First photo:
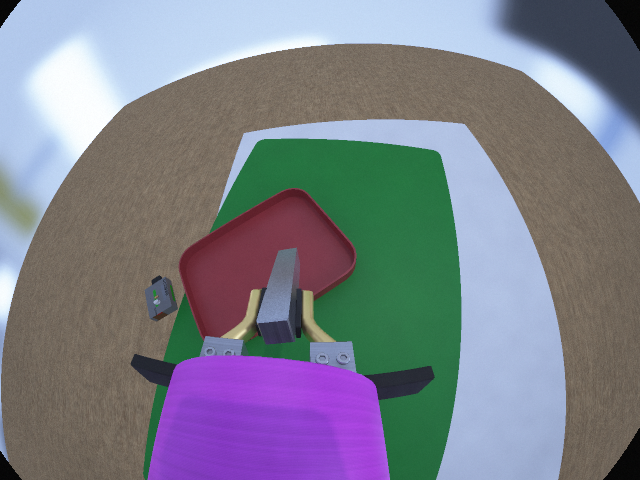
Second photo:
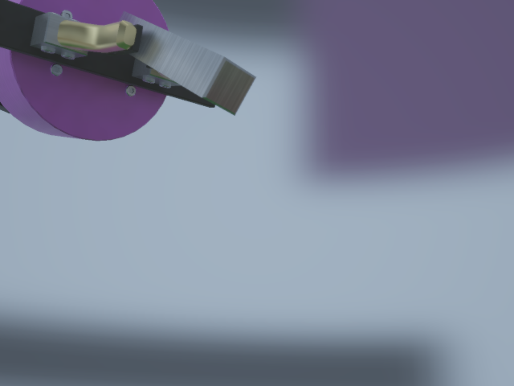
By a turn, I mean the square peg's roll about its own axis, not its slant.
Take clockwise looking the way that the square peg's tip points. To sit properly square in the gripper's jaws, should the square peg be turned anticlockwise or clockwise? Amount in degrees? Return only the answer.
11° clockwise
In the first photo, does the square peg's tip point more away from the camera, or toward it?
Away
